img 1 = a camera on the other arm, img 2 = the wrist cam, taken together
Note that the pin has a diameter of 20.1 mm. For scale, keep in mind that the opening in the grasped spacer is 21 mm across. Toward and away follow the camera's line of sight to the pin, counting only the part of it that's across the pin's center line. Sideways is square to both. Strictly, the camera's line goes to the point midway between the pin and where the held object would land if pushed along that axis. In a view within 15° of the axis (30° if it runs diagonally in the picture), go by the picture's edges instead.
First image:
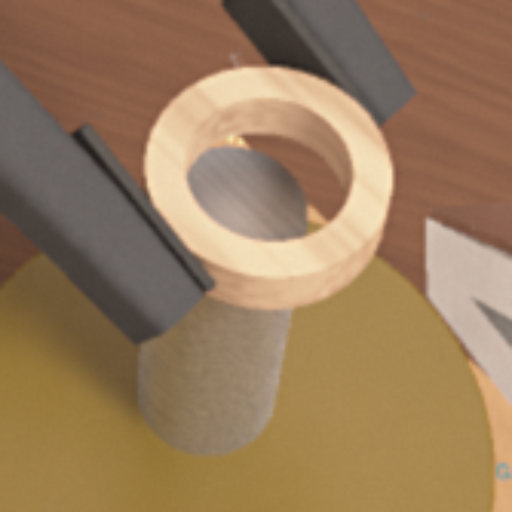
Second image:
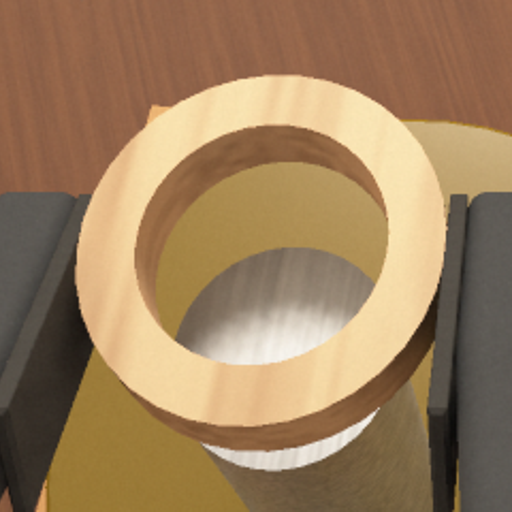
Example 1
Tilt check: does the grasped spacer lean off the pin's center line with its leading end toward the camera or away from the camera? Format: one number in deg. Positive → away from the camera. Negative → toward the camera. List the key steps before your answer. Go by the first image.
If it were straight, the grasped spacer would be seen about 33° from end-on
It's seen about 33° from end-on
Its back end leans 33 - 33 = 0°
Final answer: 0
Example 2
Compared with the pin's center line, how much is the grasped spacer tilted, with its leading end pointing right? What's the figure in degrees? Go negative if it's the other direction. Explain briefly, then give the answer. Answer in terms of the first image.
Leading end at (263, 202)
10 mm back along its center line: (270, 158)
If it were straight, that would be at (270, 158)
The difference has a component of 0.0 px right
At about 8.17 px/mm, that's 0.0 / 8.17 = 0.0 mm
Its back end leans asin(0.0 / 10) = 0° that way
Final answer: 0
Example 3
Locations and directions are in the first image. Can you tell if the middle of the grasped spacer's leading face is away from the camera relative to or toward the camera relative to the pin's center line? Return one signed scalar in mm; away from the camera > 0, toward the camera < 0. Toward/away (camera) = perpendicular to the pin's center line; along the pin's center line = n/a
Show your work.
The first image: leading end at (263, 202), pin at (231, 211)
The second image: leading end at (277, 273), pin at (284, 354)
Let g be the gap along the axis, d the offset away from the first image's camera, and s the offset to the right in the first image
s ≈ 3.9 mm
In the first image it looks 1.7 mm out along the axis: 0.54 g + 0.84 d - 0.01 s = 1.7
In the second image it looks 2.5 mm across the axis (right is positive): -1.0 d - 0.06 s = 2.5
Solving: g = 7.5 mm, d = -2.7 mm
Final answer: -2.7
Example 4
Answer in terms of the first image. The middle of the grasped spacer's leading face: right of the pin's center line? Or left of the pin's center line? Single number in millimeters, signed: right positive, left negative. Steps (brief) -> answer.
Leading end at (263, 202), pin at (231, 211)
Gap along the axis ≈ 7.4 mm
Pushed straight on, it lands at (258, 233)
Its miss has a component of 30.5 px right
Scale that way ≈ 7.78 px/mm
Offset = 30.5 / 7.78 = 3.9 mm
Final answer: 3.9
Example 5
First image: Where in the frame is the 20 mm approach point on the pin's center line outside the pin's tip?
(243, 123)
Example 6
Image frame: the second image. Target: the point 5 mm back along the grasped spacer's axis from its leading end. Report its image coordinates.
(267, 252)
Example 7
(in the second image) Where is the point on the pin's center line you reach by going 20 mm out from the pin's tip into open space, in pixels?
(244, 274)
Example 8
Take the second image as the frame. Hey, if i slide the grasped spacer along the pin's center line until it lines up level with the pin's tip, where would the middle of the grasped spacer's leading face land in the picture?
(290, 302)
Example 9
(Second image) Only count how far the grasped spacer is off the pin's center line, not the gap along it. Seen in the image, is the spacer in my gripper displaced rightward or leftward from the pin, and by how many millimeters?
Rightward, 2.4 mm
